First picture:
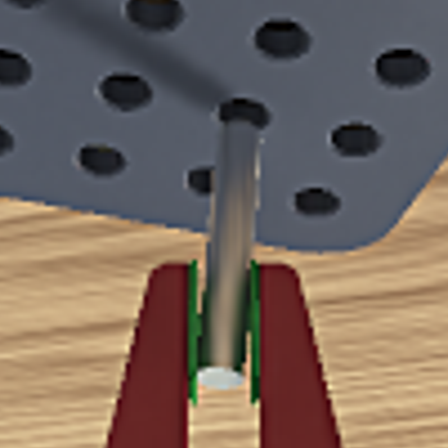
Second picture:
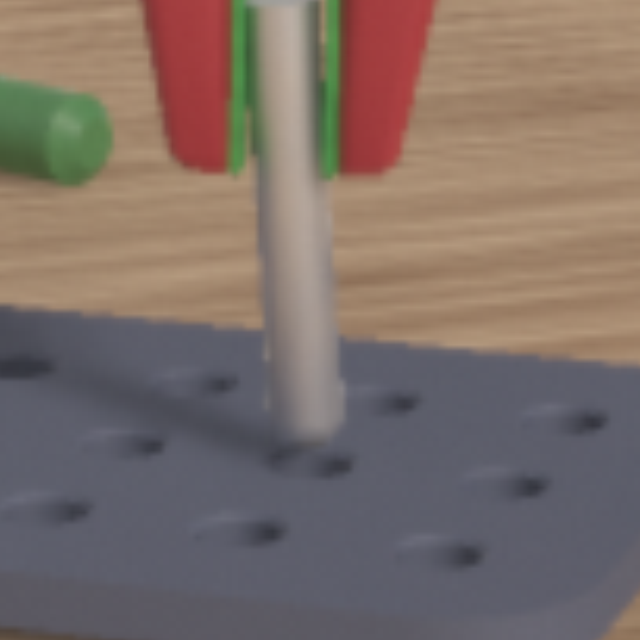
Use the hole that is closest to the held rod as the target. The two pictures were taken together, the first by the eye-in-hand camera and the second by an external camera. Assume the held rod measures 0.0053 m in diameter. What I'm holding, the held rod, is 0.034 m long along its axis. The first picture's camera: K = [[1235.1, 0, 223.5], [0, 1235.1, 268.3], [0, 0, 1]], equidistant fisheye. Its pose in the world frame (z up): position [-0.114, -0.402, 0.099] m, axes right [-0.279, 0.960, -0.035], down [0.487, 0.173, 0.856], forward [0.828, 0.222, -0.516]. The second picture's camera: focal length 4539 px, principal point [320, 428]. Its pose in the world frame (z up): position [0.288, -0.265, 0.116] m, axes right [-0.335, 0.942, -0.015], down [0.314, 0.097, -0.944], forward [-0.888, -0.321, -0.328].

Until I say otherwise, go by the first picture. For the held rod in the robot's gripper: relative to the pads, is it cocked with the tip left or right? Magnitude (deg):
Right, 4°
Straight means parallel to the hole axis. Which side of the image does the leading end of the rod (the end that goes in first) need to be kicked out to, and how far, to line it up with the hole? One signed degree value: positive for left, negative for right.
2°
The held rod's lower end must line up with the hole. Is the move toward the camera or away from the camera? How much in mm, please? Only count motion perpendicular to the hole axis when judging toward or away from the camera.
0 mm
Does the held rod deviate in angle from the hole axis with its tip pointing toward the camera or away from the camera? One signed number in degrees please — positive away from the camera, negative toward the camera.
-1
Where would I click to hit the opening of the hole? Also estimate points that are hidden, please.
[242, 117]
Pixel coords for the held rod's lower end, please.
[240, 122]
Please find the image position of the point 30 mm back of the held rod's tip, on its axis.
[221, 347]
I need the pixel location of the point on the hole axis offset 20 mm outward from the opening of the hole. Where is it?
[237, 258]
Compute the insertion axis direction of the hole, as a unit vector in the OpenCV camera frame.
[0.04, -0.86, 0.52]
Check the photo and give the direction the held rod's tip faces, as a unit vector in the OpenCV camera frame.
[0.07, -0.86, 0.50]
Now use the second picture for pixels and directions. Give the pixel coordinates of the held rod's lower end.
[307, 447]
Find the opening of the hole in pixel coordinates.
[309, 462]
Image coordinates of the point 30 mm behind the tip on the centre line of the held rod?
[283, 47]
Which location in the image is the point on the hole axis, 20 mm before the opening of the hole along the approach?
[305, 197]
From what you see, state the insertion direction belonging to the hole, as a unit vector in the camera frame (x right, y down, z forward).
[0.01, 0.94, 0.33]
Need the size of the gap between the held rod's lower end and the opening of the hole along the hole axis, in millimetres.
1 mm
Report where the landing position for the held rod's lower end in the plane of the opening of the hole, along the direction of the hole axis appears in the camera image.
[307, 461]
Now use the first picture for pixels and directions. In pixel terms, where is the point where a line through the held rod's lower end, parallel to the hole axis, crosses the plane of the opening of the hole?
[240, 115]
